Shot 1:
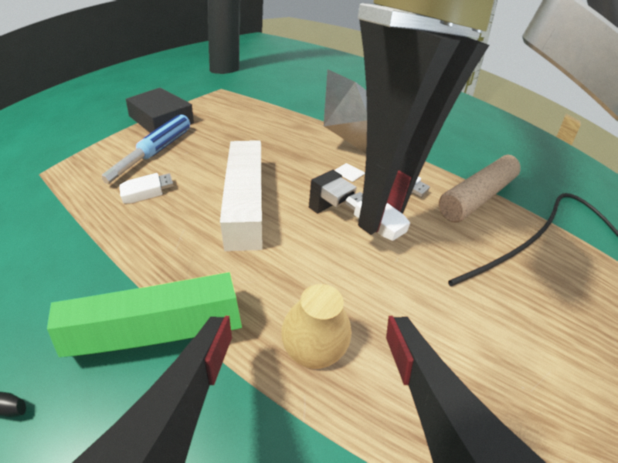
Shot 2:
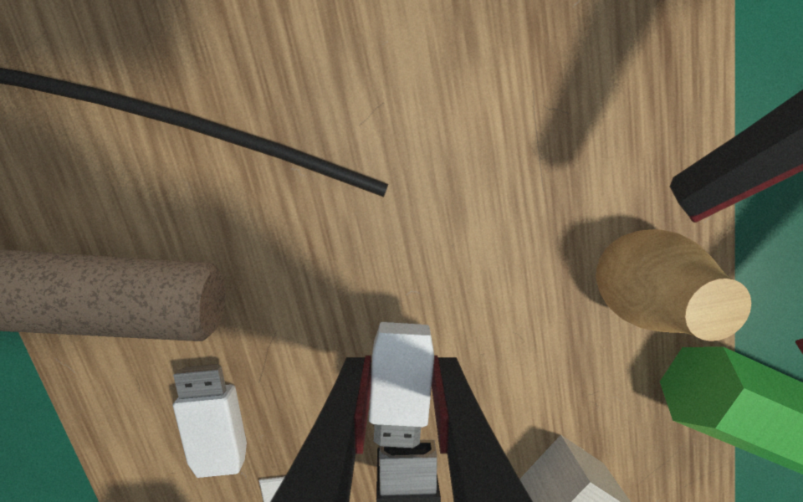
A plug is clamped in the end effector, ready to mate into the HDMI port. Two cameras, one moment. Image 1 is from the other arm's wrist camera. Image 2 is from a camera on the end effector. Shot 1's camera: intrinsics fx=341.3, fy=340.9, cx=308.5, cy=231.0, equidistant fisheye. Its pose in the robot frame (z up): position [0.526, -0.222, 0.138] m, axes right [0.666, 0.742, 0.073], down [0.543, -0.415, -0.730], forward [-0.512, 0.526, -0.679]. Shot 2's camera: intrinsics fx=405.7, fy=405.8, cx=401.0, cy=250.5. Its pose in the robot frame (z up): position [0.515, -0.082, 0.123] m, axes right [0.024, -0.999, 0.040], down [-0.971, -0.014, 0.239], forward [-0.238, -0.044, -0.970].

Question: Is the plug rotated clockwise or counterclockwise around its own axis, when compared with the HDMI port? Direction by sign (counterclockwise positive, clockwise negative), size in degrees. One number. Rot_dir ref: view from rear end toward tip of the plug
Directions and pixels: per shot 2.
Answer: -2
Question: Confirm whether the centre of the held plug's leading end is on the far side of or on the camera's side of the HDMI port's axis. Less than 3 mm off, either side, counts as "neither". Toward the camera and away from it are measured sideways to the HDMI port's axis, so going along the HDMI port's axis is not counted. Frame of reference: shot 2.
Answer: neither
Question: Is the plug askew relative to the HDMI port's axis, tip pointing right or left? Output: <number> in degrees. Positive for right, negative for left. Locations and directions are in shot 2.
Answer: -4
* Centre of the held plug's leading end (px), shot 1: (353, 196)
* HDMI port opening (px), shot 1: (346, 197)
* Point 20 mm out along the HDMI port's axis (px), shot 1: (372, 214)
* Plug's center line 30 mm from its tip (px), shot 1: (391, 224)
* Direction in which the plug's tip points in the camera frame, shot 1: [-0.64, -0.56, 0.54]
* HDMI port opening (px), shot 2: (407, 449)
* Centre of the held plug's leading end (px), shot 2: (396, 442)
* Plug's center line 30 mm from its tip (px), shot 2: (403, 353)
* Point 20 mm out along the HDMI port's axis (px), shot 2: (408, 391)
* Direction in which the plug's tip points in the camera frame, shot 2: [-0.06, 0.97, 0.24]
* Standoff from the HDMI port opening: 2.6 mm
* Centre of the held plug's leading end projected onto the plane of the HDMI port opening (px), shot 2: (396, 449)
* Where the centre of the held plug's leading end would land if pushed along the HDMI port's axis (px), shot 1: (350, 194)
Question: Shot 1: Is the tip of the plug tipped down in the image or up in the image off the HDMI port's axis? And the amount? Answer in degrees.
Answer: Up, 2°
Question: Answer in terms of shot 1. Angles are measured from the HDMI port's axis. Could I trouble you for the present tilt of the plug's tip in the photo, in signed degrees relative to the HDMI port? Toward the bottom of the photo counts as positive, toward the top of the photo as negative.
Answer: -2°
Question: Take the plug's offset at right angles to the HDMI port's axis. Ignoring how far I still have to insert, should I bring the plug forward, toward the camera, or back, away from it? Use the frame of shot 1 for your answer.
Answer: I should bring it forward.
